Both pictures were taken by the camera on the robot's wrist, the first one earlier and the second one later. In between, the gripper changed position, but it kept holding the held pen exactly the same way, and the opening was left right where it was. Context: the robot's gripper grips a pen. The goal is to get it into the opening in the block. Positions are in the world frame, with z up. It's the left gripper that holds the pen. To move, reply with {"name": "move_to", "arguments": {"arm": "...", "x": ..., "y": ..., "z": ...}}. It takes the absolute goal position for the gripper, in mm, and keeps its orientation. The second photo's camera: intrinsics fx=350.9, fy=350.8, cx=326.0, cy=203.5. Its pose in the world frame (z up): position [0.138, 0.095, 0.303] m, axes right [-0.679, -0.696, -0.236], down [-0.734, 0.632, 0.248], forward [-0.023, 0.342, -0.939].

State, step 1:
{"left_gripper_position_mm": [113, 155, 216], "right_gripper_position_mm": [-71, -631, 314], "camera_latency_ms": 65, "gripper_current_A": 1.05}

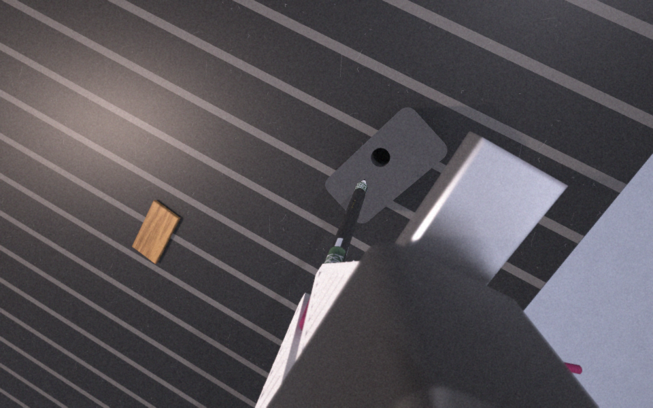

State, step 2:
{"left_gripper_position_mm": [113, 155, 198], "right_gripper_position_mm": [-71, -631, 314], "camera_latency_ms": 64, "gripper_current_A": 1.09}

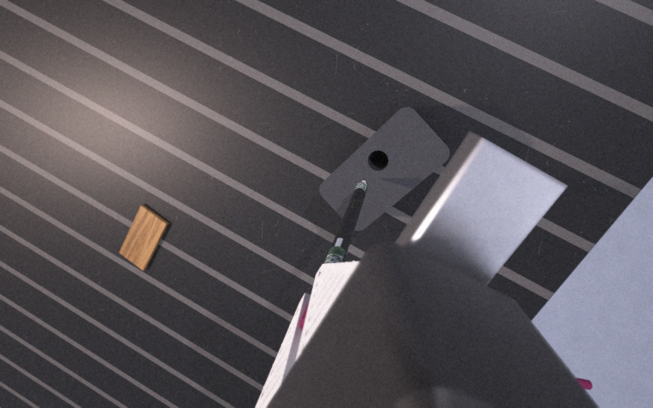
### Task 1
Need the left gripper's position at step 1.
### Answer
[113, 155, 216]
